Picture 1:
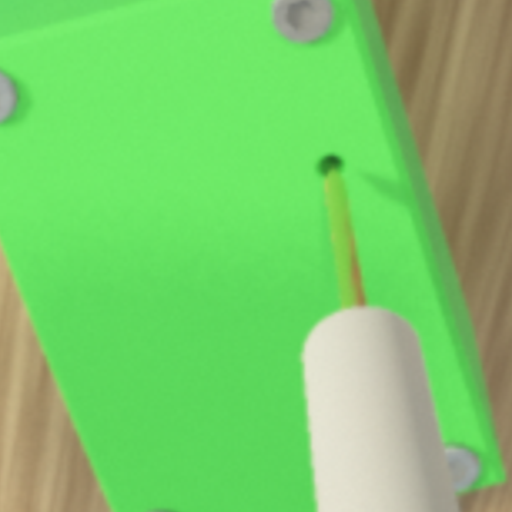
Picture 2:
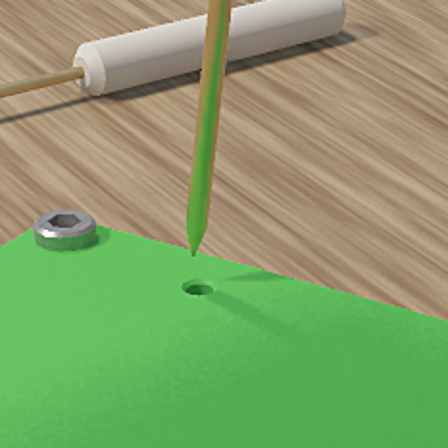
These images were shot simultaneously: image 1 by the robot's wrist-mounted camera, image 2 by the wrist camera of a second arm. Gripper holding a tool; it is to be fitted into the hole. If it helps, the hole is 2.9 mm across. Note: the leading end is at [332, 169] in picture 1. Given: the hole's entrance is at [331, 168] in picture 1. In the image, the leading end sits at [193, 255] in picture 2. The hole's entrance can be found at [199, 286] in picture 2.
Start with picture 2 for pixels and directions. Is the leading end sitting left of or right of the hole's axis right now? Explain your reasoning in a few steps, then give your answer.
Leading end at [193, 255], hole at [199, 286]
Gap along the axis ≈ 3.1 mm
Pushed straight in, it lands at [193, 283]
Its miss has a component of 6.5 px left
Scale that way ≈ 9.76 px/mm
Offset = 6.5 / 9.76 = 0.7 mm
So: left
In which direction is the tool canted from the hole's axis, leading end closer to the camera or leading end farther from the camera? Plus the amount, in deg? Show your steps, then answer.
If it were straight, the tool would be seen about 63° from end-on
It's seen about 62° from end-on
Its back end leans 63 - 62 = 1° closer to the camera, so its leading end points farther from the camera
So: 1 degree farther
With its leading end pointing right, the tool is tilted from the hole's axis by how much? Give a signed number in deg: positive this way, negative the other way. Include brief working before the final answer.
Leading end at [193, 255]
20 mm back along its center line: [212, 78]
If it were straight, that would be at [192, 75]
The difference has a component of 19.7 px right
At about 10.13 px/mm, that's 19.7 / 10.13 = 1.9 mm
Its back end leans asin(1.9 / 20) = 5° that way, so its leading end points left
So: -5
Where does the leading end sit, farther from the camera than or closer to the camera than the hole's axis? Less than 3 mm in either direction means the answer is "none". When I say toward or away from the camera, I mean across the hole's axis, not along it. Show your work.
Picture 2: leading end at [193, 255], hole at [199, 286]
Picture 1: leading end at [332, 169], hole at [331, 168]
Let g be the gap along the axis, d the offset away from picture 2's camera, and s the offset to the right in picture 2
s ≈ -0.7 mm
In picture 2 it looks 3.2 mm out along the axis: 0.89 g + 0.46 d = 3.2
In picture 1 it looks 0.1 mm out along the axis: 0.37 g - 0.69 d + 0.62 s = 0.1
Solving: g = 3.1 mm, d = 0.9 mm
So: none
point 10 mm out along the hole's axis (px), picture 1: [332, 202]
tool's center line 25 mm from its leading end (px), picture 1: [351, 285]
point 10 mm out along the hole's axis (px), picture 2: [199, 198]
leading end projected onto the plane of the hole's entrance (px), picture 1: [332, 159]
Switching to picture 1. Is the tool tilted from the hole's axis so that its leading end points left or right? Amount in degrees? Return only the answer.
3 degrees left
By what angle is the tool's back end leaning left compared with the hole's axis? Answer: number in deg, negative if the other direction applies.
-3
